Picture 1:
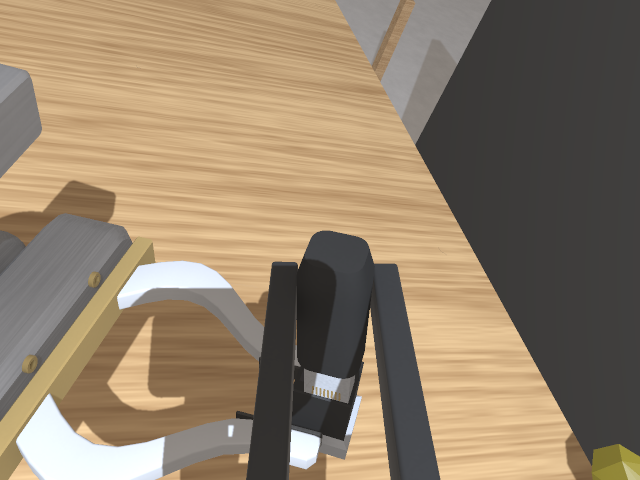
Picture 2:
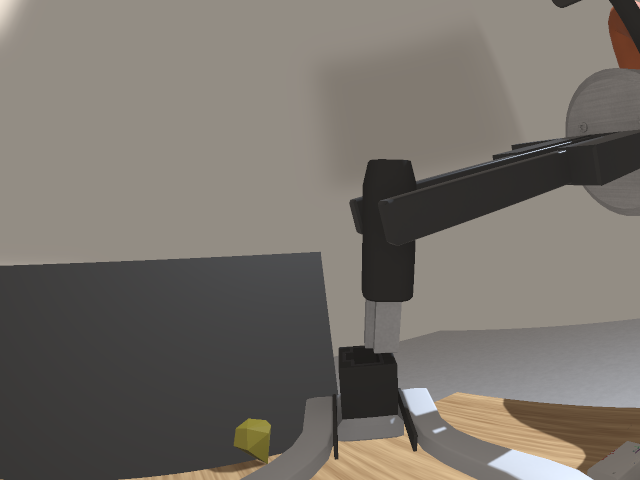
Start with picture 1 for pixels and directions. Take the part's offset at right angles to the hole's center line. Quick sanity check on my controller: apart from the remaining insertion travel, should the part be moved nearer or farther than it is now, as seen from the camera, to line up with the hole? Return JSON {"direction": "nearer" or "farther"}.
{"direction": "farther"}

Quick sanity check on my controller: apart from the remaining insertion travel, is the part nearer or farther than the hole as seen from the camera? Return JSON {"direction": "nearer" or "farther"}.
{"direction": "nearer"}

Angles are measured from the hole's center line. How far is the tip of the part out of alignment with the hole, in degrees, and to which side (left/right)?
3.7 degrees, right

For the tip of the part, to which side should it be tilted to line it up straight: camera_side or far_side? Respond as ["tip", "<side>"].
["tip", "camera_side"]
